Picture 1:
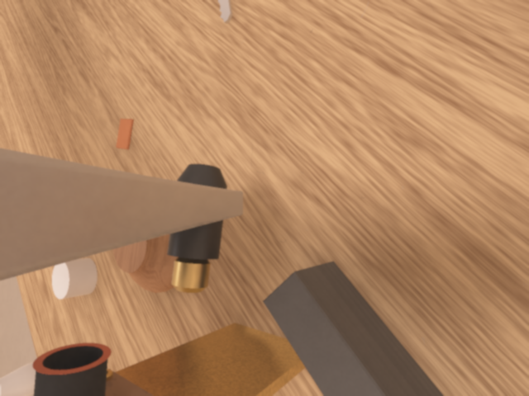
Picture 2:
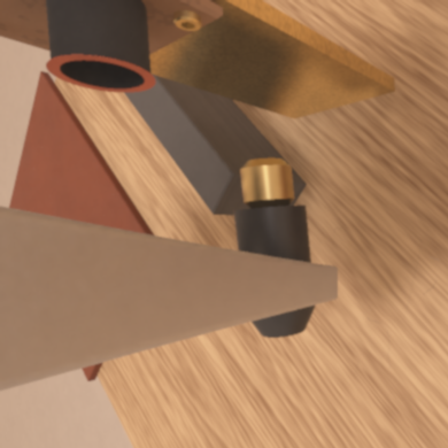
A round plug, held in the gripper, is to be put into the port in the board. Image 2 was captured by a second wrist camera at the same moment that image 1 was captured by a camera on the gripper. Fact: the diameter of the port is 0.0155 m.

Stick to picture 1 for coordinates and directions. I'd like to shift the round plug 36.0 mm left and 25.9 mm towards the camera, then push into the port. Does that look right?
Not yet. Swing the round plug's back end 4.1 degrees left and 2.5 degrees towards the camera, pivoting on its tip. Then make that move, and guide it straight in.
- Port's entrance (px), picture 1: (74, 357)
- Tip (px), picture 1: (189, 290)
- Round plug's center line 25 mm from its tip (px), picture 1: (196, 230)
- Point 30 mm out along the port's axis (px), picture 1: (82, 255)
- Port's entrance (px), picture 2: (103, 75)
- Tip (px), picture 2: (265, 160)
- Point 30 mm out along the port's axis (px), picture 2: (114, 217)
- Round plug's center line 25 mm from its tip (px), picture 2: (274, 244)
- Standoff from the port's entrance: 11.8 mm
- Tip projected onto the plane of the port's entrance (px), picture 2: (263, 120)
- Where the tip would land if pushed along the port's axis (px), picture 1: (187, 319)

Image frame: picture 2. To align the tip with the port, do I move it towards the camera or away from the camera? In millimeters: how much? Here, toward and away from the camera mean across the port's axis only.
25.3 mm towards

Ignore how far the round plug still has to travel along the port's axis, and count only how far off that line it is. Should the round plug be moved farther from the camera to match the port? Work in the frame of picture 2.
No

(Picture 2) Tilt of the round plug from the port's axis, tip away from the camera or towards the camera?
Towards

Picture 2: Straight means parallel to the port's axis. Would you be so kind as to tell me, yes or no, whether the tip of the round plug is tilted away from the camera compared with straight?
No
